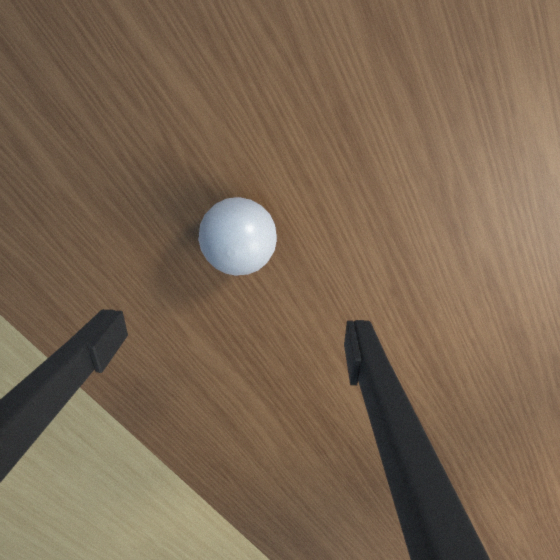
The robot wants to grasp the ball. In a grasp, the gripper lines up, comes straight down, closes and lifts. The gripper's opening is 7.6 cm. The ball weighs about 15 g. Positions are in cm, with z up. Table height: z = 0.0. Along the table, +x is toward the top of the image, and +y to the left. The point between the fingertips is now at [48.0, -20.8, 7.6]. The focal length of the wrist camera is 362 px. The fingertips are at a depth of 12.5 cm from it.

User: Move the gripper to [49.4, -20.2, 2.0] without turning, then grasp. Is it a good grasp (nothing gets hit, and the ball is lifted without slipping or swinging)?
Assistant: Yes
